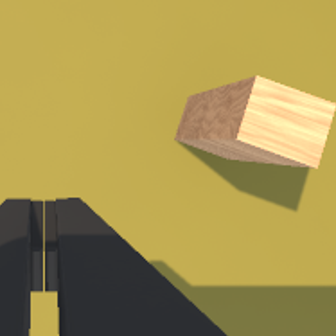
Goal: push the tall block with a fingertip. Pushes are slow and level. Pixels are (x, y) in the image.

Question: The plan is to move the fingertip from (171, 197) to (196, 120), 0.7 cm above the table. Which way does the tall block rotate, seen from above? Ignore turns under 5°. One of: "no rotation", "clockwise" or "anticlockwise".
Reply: clockwise
